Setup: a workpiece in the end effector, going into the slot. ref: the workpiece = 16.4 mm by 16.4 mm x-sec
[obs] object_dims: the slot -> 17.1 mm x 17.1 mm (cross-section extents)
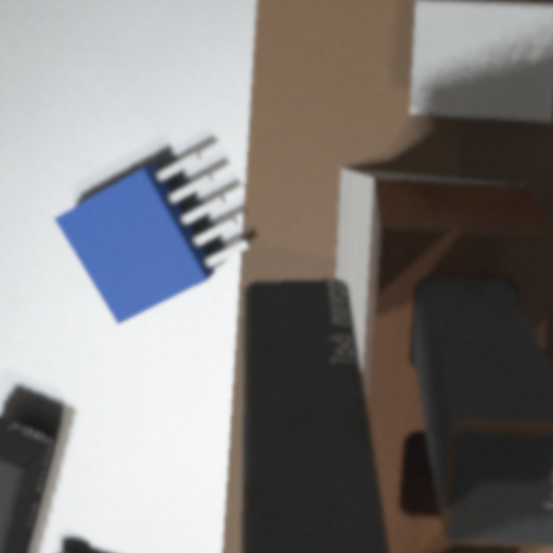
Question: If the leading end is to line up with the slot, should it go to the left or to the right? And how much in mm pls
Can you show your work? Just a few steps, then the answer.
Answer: Leading end at (297, 323), slot at (449, 475)
Gap along the axis ≈ 11.9 mm
Pushed straight in, it lands at (299, 298)
Its miss has a component of 134.8 px to the left
Scale that way ≈ 5.72 px/mm
Offset = 134.8 / 5.72 = 23.6 mm
Final answer: right, 23.6 mm

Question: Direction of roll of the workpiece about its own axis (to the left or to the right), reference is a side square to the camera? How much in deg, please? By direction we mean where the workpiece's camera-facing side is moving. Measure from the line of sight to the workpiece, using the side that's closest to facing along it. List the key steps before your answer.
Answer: Across its leading end, its midline runs from (249, 324) to (344, 321)
Square to the camera, that would run from (249, 326) to (344, 320)
So it's rolled about 3° to the right
Final answer: right, 3 deg

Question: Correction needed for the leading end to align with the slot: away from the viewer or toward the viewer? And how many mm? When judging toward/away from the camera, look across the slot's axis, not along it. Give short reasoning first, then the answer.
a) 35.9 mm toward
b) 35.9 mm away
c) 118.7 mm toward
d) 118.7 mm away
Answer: Leading end at (297, 323), slot at (449, 475)
Gap along the axis ≈ 11.9 mm
Pushed straight in, it lands at (299, 298)
Its miss has a component of 188.2 px toward the viewer
Scale that way ≈ 5.24 px/mm
Offset = 188.2 / 5.24 = 35.9 mm
Final answer: b

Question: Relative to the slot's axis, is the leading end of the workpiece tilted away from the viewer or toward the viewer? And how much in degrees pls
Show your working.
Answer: If it were straight, the workpiece would be seen about 20° from end-on
It's seen about 31° from end-on
Its rear end leans 31 - 20 = 11° away from the viewer, so its leading end points toward the viewer
Final answer: toward, 11 deg

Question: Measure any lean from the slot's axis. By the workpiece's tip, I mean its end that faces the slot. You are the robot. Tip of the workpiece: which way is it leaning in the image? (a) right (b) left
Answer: b

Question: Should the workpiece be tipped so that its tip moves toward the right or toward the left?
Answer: Its tip should move toward the right.
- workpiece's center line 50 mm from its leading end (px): (312, 535)
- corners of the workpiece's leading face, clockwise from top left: (247, 282), (345, 280), (344, 361), (251, 364)
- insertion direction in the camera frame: [-0.01, -0.37, 0.93]
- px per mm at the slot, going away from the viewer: 4.9
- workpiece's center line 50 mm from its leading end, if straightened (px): (282, 471)
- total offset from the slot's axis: 43.0 mm
